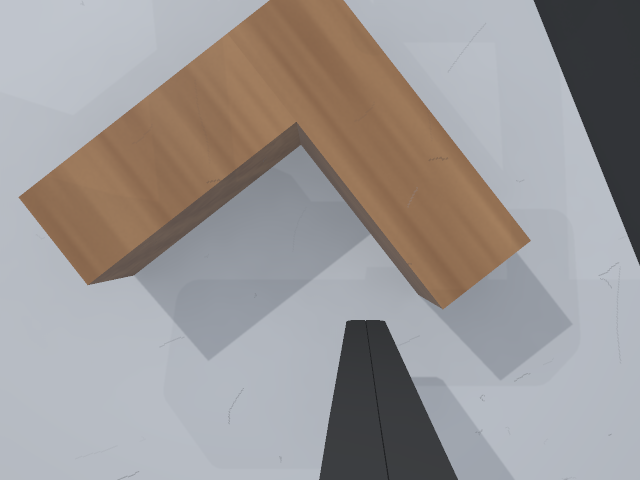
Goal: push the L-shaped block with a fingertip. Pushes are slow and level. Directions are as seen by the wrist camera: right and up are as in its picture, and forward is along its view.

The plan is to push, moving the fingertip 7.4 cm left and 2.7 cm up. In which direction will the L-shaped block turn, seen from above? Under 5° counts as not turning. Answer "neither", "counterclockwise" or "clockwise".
clockwise
